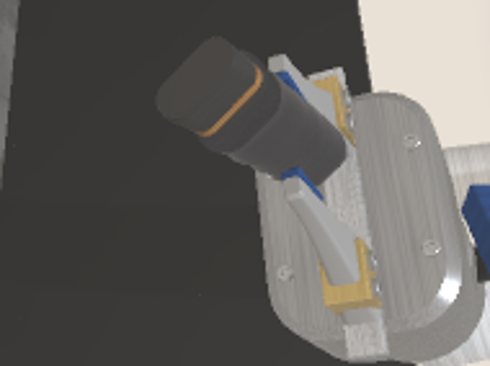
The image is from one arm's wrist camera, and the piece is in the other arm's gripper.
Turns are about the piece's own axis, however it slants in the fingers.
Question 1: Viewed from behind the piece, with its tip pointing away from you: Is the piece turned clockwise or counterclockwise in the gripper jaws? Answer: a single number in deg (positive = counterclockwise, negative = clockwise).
-31.8
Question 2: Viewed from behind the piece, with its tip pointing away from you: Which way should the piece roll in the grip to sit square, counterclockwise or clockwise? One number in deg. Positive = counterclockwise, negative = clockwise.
31.8
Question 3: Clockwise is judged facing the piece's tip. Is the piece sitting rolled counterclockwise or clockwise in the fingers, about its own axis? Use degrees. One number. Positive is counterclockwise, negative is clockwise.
31.8
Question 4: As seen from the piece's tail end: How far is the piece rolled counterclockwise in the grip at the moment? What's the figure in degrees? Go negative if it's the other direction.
-31.8
